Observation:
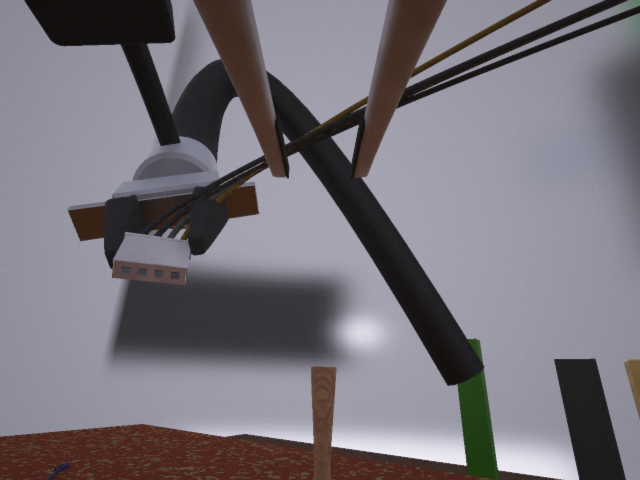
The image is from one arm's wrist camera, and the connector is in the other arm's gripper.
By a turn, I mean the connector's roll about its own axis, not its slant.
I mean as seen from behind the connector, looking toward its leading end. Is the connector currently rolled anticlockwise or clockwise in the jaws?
anticlockwise
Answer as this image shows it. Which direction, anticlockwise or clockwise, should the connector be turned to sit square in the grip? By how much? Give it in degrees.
20° anticlockwise
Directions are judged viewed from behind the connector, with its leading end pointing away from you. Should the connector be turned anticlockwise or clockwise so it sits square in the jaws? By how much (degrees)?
20° clockwise
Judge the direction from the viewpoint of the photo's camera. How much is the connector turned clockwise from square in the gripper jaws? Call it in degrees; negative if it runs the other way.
20
